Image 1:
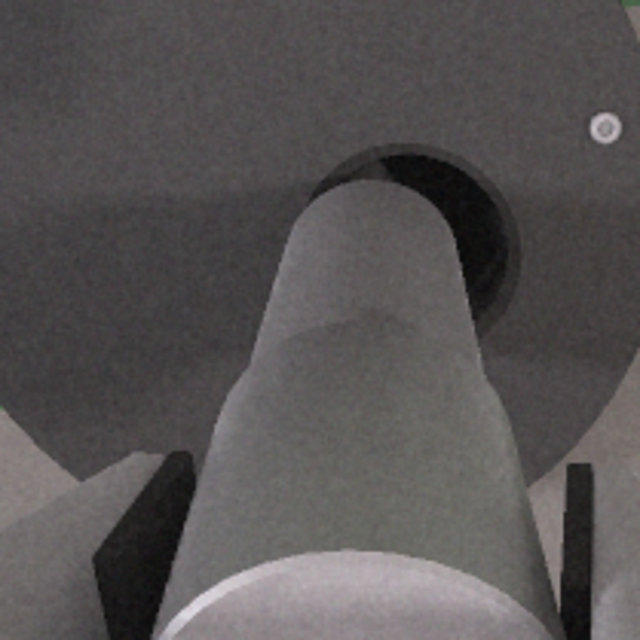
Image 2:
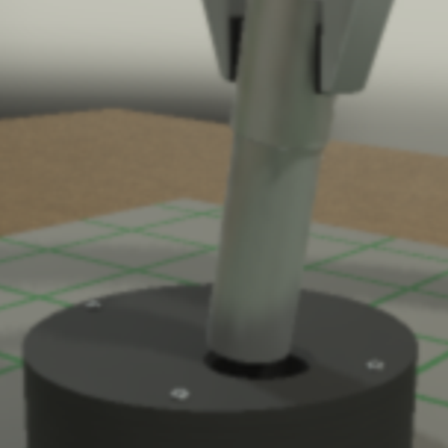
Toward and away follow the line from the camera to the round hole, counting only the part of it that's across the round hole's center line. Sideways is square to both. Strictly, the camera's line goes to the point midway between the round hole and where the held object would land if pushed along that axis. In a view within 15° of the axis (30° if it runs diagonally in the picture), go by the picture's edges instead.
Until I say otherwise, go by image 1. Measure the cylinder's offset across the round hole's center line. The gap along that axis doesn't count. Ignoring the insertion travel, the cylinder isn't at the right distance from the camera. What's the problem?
It's too far from the camera.
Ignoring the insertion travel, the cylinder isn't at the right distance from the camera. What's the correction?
Bring it closer to the camera.
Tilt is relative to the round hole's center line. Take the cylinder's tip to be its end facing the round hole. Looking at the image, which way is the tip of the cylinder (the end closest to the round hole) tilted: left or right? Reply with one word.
left
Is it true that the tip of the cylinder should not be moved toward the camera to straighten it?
No
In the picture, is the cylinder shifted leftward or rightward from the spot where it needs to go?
It's shifted leftward.
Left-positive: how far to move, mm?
-4 mm
